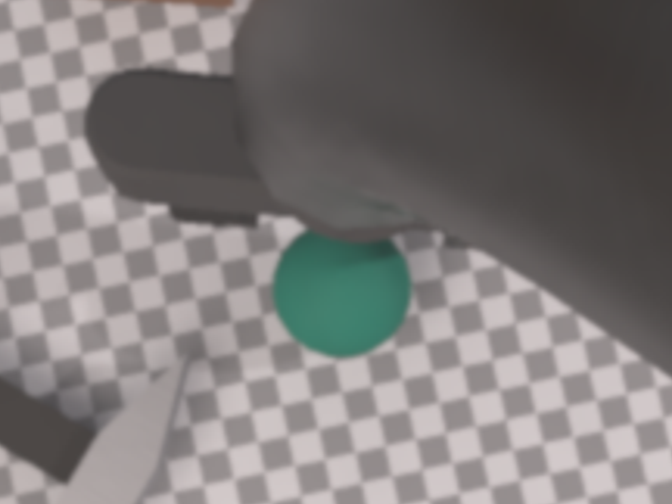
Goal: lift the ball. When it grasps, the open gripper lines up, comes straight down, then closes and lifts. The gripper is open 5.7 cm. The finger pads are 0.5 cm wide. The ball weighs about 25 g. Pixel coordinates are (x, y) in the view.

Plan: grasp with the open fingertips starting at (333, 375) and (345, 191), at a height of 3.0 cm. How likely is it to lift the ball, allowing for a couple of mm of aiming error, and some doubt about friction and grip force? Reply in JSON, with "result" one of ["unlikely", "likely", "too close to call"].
{"result": "too close to call"}
